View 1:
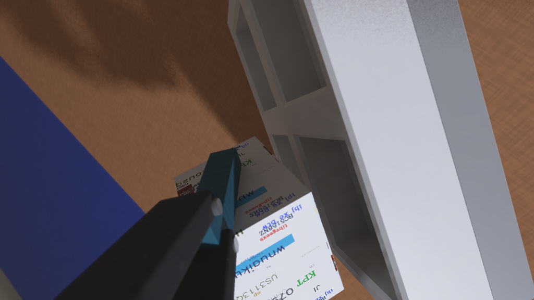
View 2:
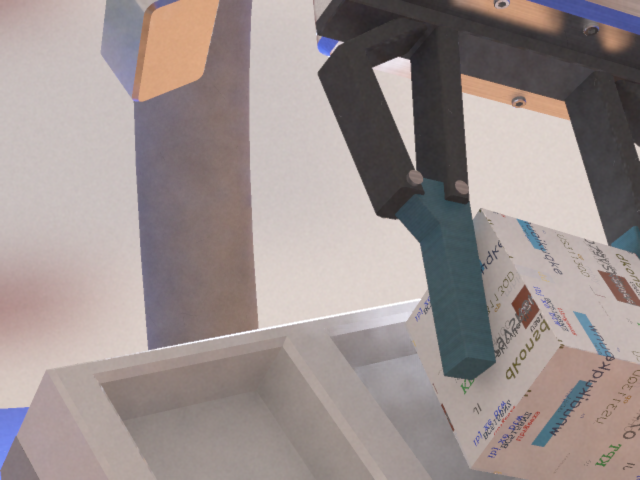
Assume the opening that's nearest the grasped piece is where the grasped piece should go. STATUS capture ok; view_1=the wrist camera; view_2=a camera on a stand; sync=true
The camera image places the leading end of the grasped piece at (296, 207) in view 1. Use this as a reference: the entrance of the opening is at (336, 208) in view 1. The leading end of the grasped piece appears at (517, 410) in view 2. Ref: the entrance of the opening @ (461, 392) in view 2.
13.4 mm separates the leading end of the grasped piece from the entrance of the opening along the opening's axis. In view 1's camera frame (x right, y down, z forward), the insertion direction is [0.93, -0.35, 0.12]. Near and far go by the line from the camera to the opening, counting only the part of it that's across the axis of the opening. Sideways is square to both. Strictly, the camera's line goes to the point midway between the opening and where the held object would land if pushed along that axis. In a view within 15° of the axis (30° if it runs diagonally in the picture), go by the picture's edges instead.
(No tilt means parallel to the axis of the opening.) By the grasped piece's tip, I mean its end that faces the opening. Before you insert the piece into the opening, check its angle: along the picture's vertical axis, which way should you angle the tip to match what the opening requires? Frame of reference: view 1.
Down
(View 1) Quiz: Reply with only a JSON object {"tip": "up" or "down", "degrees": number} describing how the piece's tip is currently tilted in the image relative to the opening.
{"tip": "up", "degrees": 7}
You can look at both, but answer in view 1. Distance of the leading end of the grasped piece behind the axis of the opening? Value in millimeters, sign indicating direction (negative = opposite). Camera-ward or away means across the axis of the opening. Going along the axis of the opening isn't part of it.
16.7
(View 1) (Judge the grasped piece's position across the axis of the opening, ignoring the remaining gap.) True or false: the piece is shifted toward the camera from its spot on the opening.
False
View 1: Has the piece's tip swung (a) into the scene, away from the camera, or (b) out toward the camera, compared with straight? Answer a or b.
a
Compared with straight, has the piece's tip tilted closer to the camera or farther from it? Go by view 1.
Farther from the camera.
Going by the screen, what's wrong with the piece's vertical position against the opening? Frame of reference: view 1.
It's high
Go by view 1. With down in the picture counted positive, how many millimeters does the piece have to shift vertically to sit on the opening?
7.4 mm
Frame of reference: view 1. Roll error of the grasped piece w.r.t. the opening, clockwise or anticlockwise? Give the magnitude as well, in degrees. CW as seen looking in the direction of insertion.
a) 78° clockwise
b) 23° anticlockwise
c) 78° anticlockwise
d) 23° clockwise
d
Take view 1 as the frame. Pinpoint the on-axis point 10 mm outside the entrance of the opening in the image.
(315, 217)
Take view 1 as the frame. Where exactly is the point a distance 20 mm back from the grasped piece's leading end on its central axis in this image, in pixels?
(259, 228)
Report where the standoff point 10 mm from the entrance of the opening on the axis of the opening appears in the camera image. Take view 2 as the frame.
(477, 370)
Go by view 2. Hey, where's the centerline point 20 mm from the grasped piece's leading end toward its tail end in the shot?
(553, 360)
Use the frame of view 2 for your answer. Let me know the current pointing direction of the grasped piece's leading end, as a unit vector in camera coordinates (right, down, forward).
[-0.45, 0.77, 0.46]
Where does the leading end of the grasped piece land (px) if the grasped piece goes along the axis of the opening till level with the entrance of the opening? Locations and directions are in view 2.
(494, 439)
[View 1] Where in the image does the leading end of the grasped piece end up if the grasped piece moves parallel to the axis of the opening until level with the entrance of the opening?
(321, 196)
